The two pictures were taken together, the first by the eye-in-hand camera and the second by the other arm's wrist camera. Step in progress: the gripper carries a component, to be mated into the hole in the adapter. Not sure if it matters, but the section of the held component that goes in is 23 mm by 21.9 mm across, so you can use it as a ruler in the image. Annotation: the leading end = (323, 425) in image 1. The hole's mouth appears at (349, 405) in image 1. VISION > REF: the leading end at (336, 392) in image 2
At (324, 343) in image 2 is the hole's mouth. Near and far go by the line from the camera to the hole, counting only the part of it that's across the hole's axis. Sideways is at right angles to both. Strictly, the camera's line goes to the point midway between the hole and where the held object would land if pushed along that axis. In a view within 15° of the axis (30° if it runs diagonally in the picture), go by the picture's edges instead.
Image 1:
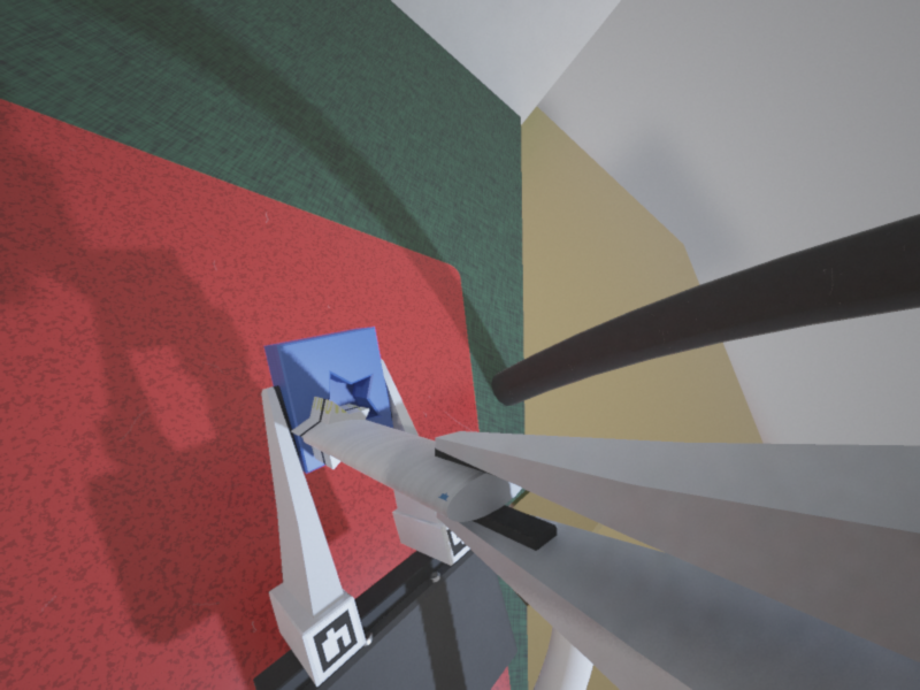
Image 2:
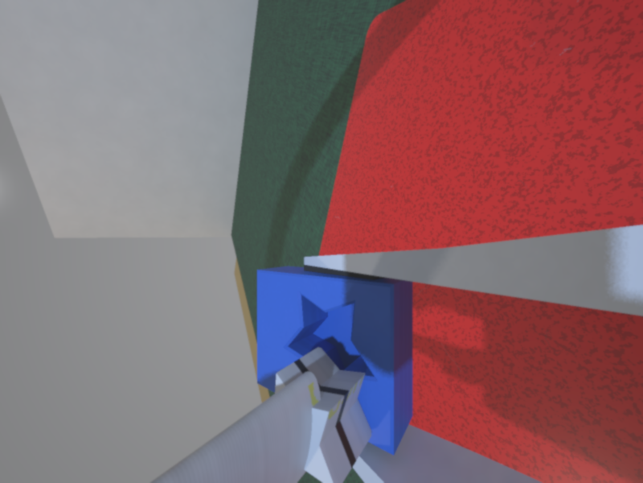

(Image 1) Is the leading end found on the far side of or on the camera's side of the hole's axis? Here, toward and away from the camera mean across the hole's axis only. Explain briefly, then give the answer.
Image 1: leading end at (323, 425), hole at (349, 405)
Image 2: leading end at (336, 392), hole at (324, 343)
Let g be the gap along the axis, d the offset away from image 1's camera, and s the offset downward in image 1
s ≈ 10.0 mm
In image 1 it looks -6.9 mm out along the axis: 0.47 g + 0.88 d - 0.06 s = -6.9
In image 2 it looks 2.9 mm out along the axis: 0.66 g - 0.71 d - 0.24 s = 2.9
Solving: g = 0.2 mm, d = -7.3 mm
=> camera's side

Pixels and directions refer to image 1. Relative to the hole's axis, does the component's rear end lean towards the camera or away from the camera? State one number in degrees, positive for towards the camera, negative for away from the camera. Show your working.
Leading end at (323, 425)
50 mm back along its center line: (399, 455)
If it were straight, that would be at (400, 453)
The difference has a component of 0.5 px towards the camera
At about 2.88 px/mm, that's 0.5 / 2.88 = 0.2 mm
Its rear end leans asin(0.2 / 50) = 0° that way
=> 0

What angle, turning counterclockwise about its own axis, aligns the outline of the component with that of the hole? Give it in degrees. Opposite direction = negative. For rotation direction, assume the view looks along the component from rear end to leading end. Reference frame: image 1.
+12

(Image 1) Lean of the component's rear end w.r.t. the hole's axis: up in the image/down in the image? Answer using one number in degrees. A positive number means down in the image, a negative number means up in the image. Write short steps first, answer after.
Leading end at (323, 425)
50 mm back along its center line: (399, 455)
If it were straight, that would be at (400, 453)
The difference has a component of 2.1 px down in the image
At about 3.84 px/mm, that's 2.1 / 3.84 = 0.5 mm
Its rear end leans asin(0.5 / 50) = 1° that way, so its leading end points up in the image
=> +1

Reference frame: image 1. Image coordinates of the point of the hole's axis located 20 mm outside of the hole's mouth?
(375, 411)

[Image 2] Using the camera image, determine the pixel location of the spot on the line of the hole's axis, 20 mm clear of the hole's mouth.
(268, 376)

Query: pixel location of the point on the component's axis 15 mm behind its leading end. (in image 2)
(298, 428)

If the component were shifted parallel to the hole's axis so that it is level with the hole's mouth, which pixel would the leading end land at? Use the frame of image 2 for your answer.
(336, 391)

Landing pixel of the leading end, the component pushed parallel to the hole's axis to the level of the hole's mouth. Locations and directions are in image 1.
(323, 425)
